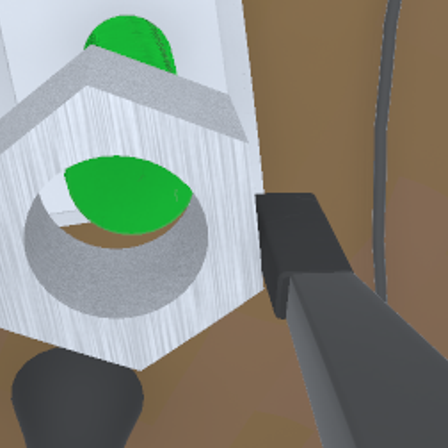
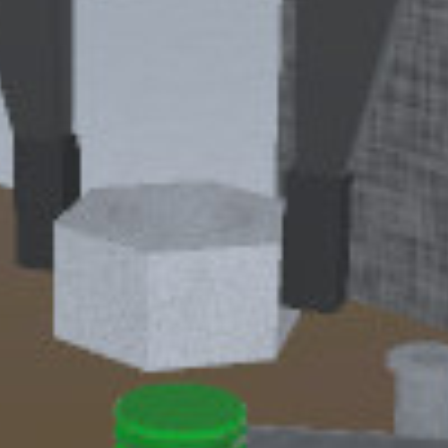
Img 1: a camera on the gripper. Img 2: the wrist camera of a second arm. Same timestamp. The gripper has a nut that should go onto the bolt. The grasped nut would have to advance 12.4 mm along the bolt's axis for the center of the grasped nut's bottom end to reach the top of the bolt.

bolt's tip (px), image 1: (132, 178)
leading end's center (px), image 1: (116, 179)
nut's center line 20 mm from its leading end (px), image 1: (116, 240)
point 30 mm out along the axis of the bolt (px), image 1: (135, 265)
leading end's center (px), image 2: (179, 326)
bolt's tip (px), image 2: (180, 406)
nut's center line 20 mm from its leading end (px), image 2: (180, 216)
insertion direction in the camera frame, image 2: [-0.01, 0.94, 0.34]
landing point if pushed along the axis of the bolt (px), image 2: (178, 393)
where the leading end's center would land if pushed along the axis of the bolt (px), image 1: (116, 149)

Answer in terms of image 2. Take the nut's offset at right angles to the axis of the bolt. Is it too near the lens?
No

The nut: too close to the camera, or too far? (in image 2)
Too far

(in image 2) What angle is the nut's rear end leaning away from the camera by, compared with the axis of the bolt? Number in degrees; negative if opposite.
0
